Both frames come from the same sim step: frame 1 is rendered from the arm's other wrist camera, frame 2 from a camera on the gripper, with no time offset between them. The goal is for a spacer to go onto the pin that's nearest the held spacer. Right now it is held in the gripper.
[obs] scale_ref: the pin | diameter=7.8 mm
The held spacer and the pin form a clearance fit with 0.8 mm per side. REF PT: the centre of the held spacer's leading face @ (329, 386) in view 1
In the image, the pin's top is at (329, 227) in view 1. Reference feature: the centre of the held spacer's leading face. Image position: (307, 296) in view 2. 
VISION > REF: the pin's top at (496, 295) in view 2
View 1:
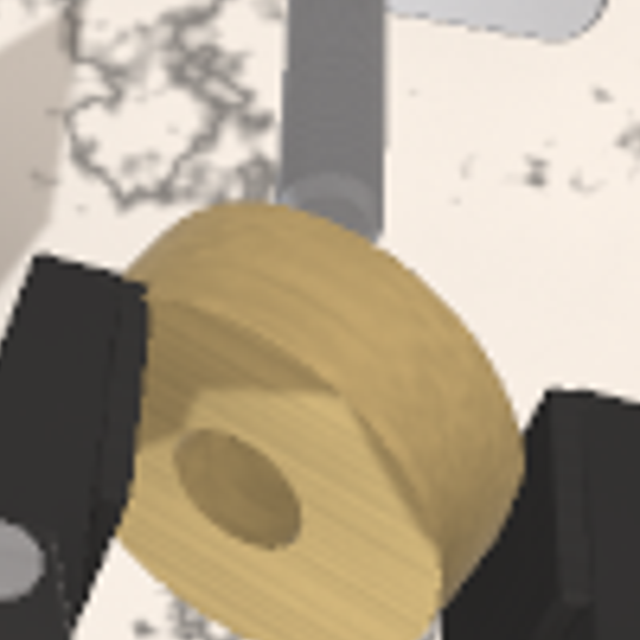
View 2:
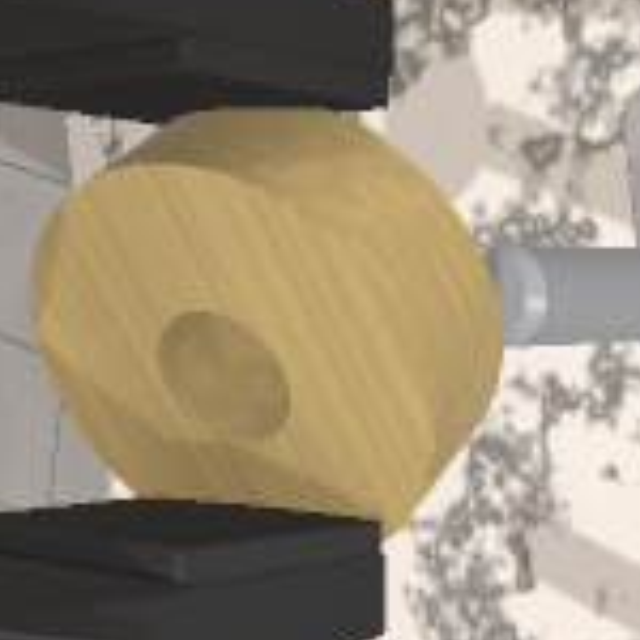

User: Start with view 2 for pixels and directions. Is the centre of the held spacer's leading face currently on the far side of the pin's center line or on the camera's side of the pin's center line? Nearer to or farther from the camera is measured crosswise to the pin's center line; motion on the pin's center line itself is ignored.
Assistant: Far side
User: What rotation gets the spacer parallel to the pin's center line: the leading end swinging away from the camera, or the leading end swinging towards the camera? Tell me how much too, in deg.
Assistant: Towards, 14°
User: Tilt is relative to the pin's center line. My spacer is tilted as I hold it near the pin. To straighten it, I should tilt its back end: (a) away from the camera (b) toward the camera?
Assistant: a
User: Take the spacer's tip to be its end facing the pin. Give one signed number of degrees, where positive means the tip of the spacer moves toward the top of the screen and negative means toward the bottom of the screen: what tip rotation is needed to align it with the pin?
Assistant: -28
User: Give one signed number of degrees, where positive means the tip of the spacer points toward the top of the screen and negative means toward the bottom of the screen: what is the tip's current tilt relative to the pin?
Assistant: 28
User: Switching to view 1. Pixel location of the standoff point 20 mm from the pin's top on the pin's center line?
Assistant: (323, 418)
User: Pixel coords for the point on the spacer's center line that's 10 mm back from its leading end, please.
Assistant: (242, 484)
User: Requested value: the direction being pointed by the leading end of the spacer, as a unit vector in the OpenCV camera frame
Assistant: [0.49, -0.59, 0.64]
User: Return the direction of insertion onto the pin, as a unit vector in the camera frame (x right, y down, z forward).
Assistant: [-0.03, -0.65, 0.76]
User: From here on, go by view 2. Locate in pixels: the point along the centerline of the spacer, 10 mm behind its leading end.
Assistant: (228, 373)
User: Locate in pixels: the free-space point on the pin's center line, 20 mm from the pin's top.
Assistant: (296, 297)
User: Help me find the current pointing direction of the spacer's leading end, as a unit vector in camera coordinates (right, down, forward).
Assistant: [0.40, -0.51, 0.76]
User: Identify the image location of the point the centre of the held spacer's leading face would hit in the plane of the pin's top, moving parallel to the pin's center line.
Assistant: (485, 295)
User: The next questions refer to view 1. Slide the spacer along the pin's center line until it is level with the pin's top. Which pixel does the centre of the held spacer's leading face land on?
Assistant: (334, 216)
